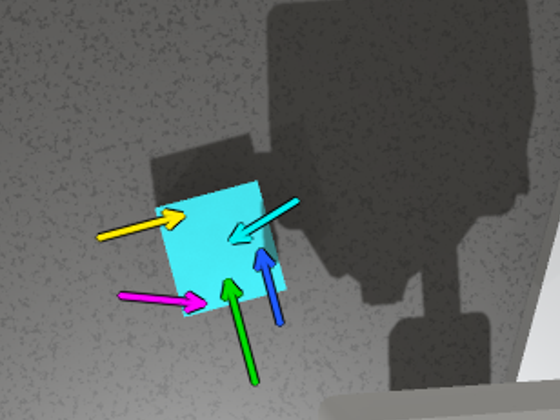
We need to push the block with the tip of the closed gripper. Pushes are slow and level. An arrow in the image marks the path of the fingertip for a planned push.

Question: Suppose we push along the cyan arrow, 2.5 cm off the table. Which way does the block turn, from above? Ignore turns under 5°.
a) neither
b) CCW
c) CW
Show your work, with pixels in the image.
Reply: The push goes from (296, 200) to (232, 239).
In the image, it goes mostly left.
The center of mass is at (219, 247).
The push's line passes through the center of mass.
Pushing left, through the center of mass, slides it with almost no turn.
Answer: a
